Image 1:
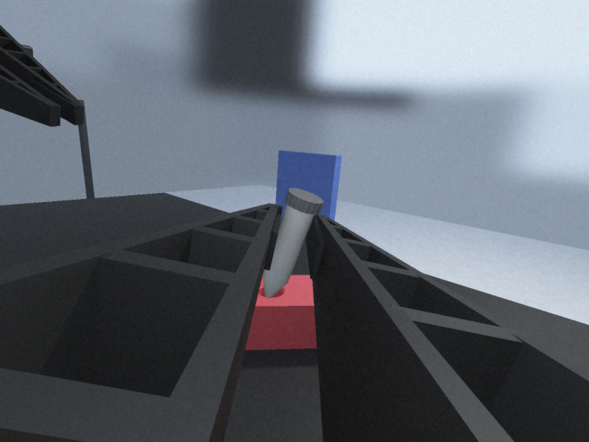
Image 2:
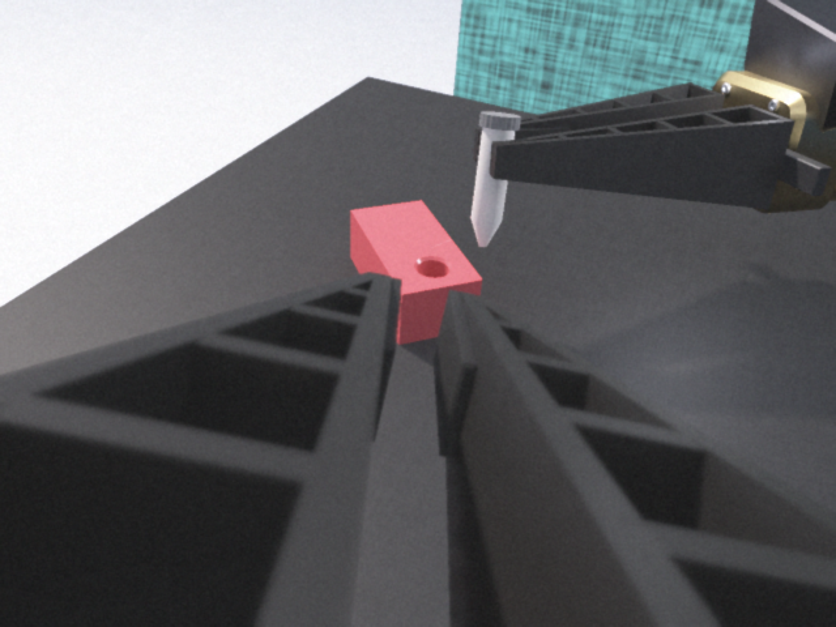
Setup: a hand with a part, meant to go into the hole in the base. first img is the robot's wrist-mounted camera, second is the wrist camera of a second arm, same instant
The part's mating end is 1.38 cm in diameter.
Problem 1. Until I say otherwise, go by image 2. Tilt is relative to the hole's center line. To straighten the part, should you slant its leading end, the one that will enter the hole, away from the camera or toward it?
away
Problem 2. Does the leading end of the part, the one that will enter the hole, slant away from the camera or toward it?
toward
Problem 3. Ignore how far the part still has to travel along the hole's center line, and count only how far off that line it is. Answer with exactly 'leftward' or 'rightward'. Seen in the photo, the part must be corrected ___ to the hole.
leftward
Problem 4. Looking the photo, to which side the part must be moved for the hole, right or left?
Left
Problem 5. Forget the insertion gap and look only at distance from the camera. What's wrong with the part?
Too far from the camera.
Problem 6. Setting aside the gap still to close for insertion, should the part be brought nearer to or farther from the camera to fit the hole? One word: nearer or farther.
nearer
